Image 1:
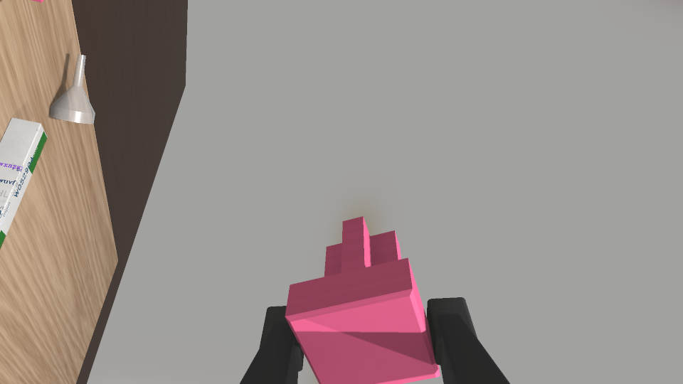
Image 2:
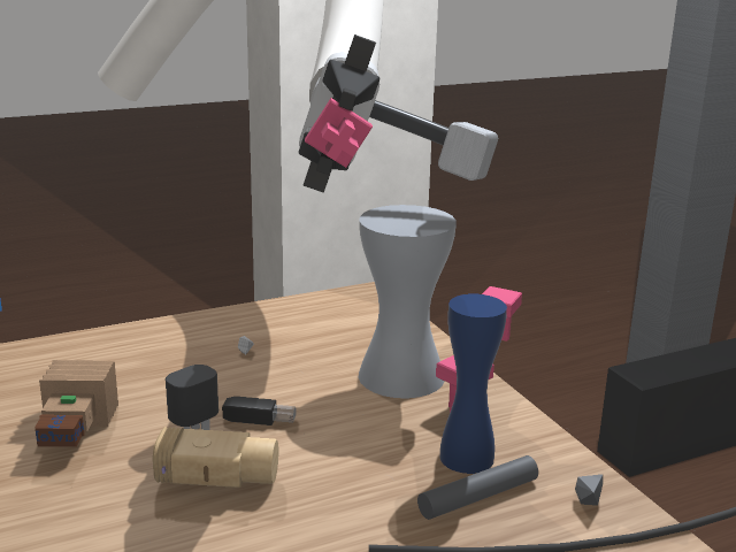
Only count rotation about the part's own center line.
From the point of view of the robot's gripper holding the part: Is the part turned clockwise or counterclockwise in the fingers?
Counterclockwise
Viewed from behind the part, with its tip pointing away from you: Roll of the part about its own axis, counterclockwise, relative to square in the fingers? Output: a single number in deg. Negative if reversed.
14
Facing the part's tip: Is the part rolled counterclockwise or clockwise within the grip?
Clockwise
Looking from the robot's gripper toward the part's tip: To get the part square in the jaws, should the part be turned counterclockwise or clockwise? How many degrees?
Clockwise, 14°
